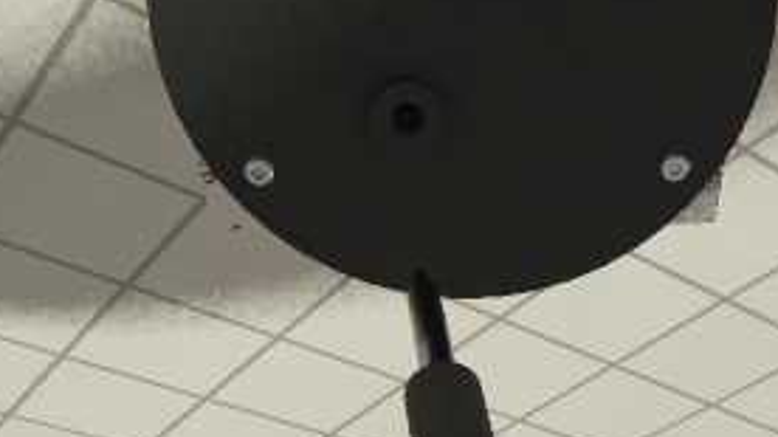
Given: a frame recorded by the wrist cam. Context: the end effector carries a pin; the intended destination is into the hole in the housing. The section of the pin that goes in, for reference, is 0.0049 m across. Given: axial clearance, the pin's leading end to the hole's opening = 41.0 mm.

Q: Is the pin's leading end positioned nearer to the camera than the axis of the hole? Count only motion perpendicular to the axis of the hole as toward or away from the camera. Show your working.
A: Leading end at x=418, y=269, hole at x=407, y=120
Gap along the axis ≈ 41.0 mm
Pushed straight in, it lands at x=418, y=139
Its miss has a component of 18.8 px further from the camera
Scale that way ≈ 5.42 px/mm
Offset = 18.8 / 5.42 = 3.5 mm
Answer: No

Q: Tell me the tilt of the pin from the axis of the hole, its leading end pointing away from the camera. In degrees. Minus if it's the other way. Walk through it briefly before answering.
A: Leading end at x=418, y=269
30 mm back along its center line: x=441, y=386
If it were straight, that would be at x=417, y=394
The difference has a component of 7.6 px nearer to the camera
At about 5.99 px/mm, that's 7.6 / 5.99 = 1.3 mm
Its rear end leans asin(1.3 / 30) = 2° that way, so its leading end points further from the camera
Answer: +2

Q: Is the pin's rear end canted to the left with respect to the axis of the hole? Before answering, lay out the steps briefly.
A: Leading end at x=418, y=269
30 mm back along its center line: x=441, y=386
If it were straight, that would be at x=417, y=394
The difference has a component of 23.9 px to the right
At about 7.6 px/mm, that's 23.9 / 7.6 = 3.1 mm
Its rear end leans asin(3.1 / 30) = 6° that way, so its leading end points to the left
Answer: No

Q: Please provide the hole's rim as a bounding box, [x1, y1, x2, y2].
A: [390, 104, 424, 136]

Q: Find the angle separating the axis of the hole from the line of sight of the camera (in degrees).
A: 26

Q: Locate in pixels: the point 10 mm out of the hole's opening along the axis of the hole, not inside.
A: x=406, y=148
